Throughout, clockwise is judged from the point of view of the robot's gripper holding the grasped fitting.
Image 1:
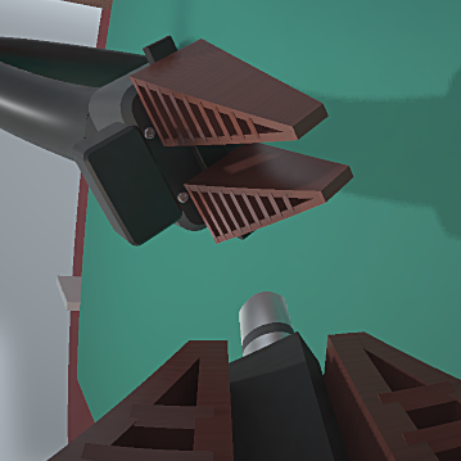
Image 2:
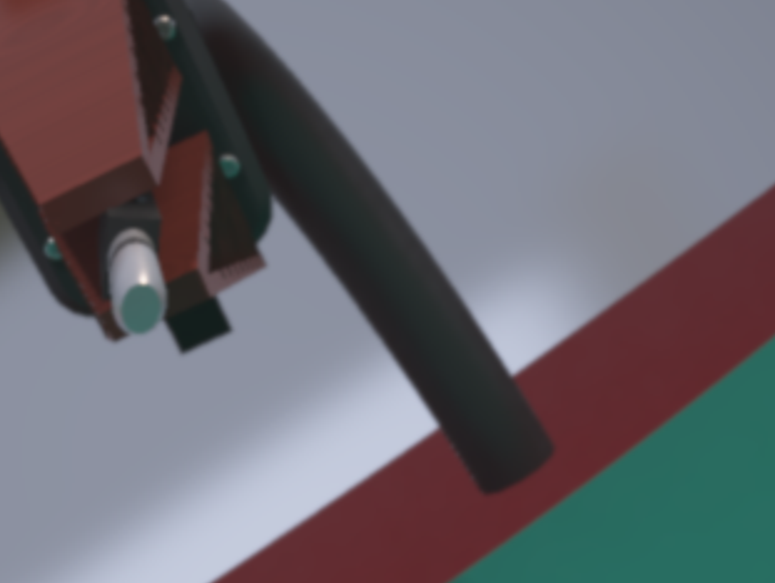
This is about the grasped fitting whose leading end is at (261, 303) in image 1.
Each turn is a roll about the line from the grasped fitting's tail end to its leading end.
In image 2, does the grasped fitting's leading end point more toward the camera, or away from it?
Toward
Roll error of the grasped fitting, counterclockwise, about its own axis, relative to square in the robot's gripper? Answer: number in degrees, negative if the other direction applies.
+30
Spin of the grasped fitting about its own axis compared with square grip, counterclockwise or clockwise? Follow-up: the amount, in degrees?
Counterclockwise, 30°
